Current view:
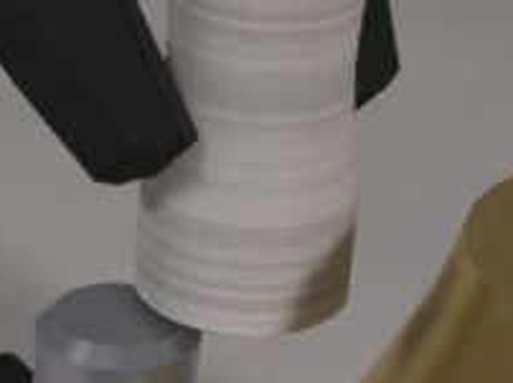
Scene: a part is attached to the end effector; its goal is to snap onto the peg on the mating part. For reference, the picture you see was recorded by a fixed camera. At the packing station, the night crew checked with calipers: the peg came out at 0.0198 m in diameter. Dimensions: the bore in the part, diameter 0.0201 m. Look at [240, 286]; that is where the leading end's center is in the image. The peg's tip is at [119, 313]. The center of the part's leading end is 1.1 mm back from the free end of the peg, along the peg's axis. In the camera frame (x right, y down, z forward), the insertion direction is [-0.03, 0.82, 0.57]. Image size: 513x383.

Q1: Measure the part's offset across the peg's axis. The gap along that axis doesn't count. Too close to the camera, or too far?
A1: Too far.

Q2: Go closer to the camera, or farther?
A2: Closer.

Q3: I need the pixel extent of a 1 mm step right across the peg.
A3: 8.5

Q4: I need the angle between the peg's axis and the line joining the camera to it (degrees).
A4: 62 deg

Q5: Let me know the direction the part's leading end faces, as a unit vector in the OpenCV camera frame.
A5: [-0.03, 0.82, 0.57]

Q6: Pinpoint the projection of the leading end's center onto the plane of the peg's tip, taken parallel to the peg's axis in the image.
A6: [240, 294]

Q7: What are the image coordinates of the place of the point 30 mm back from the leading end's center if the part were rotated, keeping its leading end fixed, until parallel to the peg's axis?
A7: [261, 49]

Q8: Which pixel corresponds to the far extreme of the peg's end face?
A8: [122, 283]

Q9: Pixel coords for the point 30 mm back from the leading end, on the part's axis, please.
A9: [261, 49]

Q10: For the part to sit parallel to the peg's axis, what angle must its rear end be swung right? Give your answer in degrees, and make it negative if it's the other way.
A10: 0

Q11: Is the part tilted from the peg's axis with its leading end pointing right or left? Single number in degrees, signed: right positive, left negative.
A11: 0

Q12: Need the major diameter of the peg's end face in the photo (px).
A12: 134 px

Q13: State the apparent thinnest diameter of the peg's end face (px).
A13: 63 px

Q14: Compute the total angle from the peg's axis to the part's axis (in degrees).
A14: 0 deg
